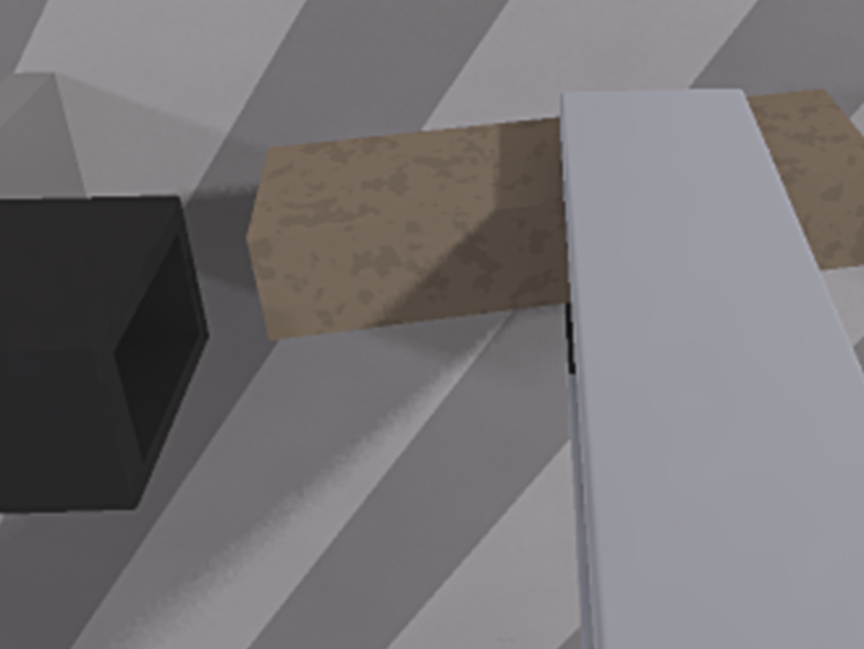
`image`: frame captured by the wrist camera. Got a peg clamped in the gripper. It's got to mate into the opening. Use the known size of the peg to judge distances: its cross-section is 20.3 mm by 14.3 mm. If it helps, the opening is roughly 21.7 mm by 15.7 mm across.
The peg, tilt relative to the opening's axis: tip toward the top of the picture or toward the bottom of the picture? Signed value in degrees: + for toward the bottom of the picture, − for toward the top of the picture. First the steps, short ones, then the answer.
Tip at [268, 239]
50 mm back along its center line: [673, 192]
If it were straight, that would be at [680, 228]
The difference has a component of 37.2 px toward the top of the picture
At about 8.08 px/mm, that's 37.2 / 8.08 = 4.6 mm
Its tail end leans asin(4.6 / 50) = 5° that way, so its tip points toward the bottom of the picture
Answer: +5
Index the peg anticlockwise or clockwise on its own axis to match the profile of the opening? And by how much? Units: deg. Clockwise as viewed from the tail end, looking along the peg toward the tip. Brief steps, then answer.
Across its tip, its midline runs from [258, 189] to [278, 287]
Matched to the opening, that would run from [258, 189] to [278, 287]
So it's rolled about 0°
Answer: 0°
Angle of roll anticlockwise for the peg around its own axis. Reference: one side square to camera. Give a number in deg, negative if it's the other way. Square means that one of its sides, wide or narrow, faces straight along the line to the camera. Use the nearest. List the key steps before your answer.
Across its tip, its midline runs from [258, 189] to [278, 287]
Square to the camera, that would run from [264, 180] to [273, 299]
So it's rolled about 33° anticlockwise
Answer: +33
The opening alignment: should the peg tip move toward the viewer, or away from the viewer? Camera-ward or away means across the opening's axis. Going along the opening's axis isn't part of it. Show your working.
Tip at [268, 239], opening at [161, 341]
Gap along the axis ≈ 11.1 mm
Pushed straight in, it lands at [175, 242]
Its miss has a component of 10.2 px away from the viewer
Scale that way ≈ 3.06 px/mm
Offset = 10.2 / 3.06 = 3.3 mm
Answer: toward
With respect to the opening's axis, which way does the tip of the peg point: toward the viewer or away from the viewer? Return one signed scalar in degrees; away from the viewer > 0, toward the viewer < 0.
-4
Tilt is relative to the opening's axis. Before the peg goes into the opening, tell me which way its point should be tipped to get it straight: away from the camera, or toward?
Away
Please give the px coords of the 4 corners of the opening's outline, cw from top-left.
[177, 231], [199, 333], [143, 464], [113, 352]
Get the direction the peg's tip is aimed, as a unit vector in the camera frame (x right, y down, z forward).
[-0.99, 0.10, -0.11]
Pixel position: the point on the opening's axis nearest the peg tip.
[258, 338]
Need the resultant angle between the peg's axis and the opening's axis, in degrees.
6
